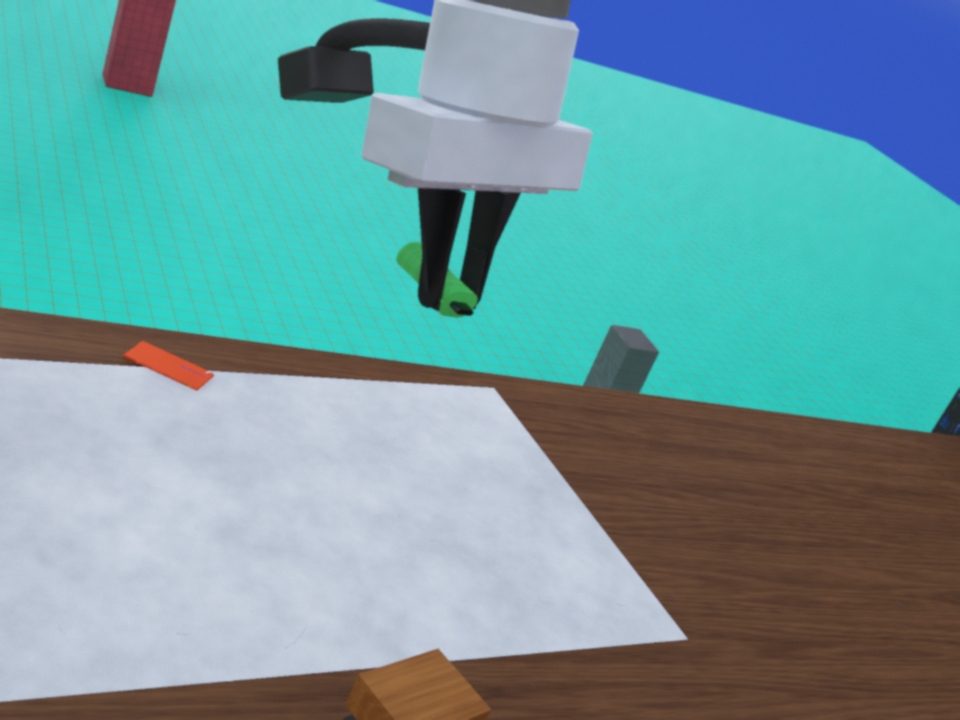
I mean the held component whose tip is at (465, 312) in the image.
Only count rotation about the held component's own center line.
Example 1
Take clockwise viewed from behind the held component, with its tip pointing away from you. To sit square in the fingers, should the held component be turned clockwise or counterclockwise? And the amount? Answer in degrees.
Clockwise, 9°

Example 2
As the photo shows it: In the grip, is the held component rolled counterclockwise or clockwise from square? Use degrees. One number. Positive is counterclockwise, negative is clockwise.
-9
